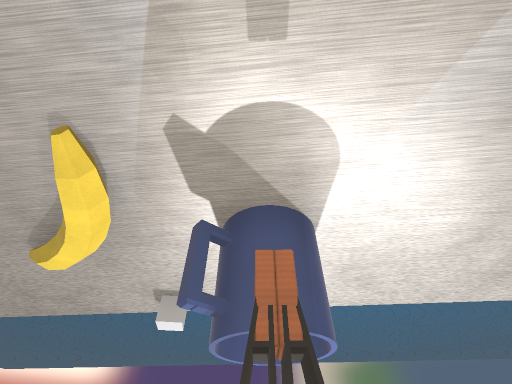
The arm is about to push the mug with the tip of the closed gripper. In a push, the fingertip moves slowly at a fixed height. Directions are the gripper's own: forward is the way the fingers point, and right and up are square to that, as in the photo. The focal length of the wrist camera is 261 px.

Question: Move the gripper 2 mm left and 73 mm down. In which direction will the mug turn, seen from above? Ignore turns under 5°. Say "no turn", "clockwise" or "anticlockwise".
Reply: no turn

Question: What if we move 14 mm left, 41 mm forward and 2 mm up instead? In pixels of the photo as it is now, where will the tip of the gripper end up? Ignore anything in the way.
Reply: [243, 191]

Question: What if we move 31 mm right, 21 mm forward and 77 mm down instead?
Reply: [312, 291]

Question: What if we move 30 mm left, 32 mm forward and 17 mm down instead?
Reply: [216, 226]

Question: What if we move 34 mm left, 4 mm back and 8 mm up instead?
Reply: [192, 260]

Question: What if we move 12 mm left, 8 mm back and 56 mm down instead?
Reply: [250, 324]

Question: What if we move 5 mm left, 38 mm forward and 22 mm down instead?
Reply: [261, 223]

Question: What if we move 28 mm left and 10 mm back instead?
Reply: [207, 281]

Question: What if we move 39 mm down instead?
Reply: [270, 297]
